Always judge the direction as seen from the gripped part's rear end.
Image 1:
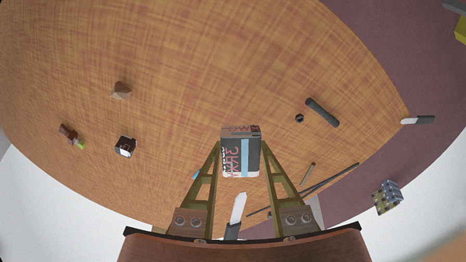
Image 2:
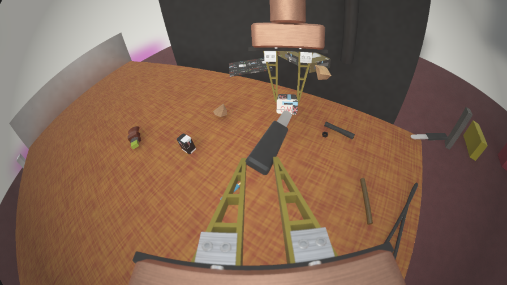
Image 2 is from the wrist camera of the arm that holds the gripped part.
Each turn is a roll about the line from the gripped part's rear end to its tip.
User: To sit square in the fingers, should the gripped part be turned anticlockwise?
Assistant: yes
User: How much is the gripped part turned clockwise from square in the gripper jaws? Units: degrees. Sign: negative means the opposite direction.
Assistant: 27.1
